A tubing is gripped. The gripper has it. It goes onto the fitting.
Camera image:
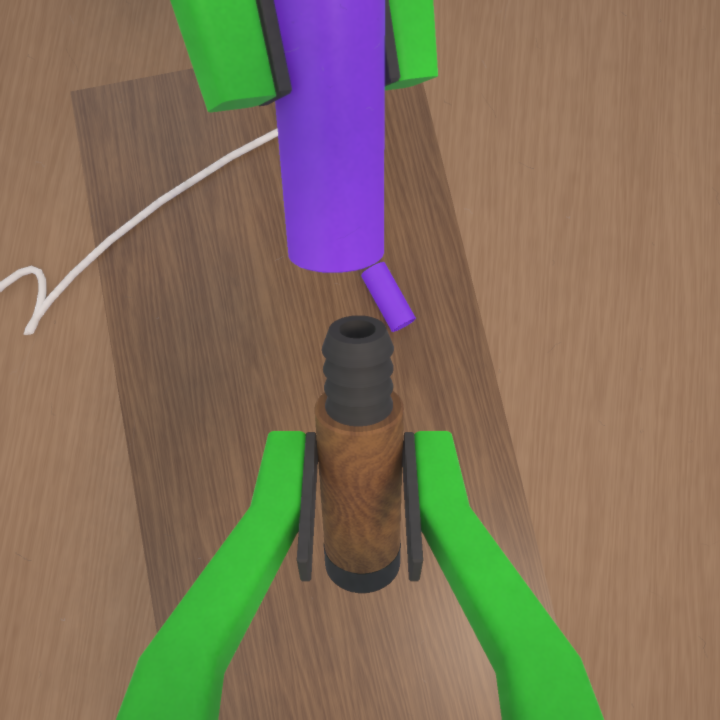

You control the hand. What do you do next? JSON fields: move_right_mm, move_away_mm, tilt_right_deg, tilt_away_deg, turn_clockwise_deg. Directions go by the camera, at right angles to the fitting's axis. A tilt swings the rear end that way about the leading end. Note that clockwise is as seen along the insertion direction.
{"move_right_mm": 3.9, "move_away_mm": -1.0, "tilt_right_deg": 0, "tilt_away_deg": 0, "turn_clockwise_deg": 0}

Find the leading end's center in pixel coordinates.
(336, 253)

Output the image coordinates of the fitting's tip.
(357, 329)

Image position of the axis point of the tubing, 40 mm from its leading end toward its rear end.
(326, 26)

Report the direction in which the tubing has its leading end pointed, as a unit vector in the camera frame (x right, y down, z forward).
[0.02, 0.84, 0.54]

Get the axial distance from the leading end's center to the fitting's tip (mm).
17 mm

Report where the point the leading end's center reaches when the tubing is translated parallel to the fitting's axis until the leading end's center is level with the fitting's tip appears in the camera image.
(339, 327)

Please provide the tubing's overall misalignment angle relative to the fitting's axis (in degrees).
0.0 degrees
